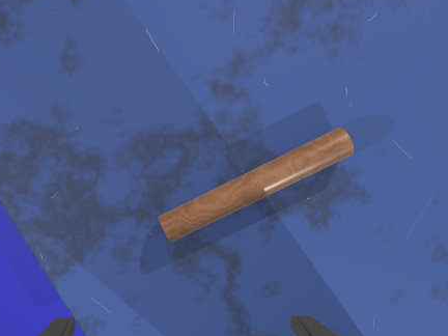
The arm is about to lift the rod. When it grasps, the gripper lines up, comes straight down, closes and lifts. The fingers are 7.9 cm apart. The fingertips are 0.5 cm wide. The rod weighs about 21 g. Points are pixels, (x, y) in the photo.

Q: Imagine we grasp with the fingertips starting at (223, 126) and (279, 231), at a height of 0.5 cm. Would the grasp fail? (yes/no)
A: no
